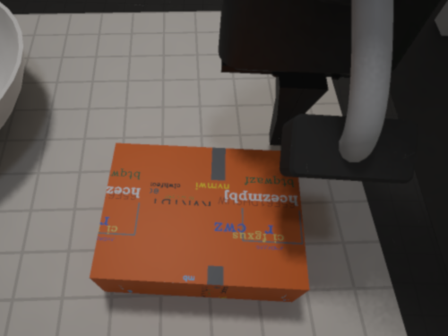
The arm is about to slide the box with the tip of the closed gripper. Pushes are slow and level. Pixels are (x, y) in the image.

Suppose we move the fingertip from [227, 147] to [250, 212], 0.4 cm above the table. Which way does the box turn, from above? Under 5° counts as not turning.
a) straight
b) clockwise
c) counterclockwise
b
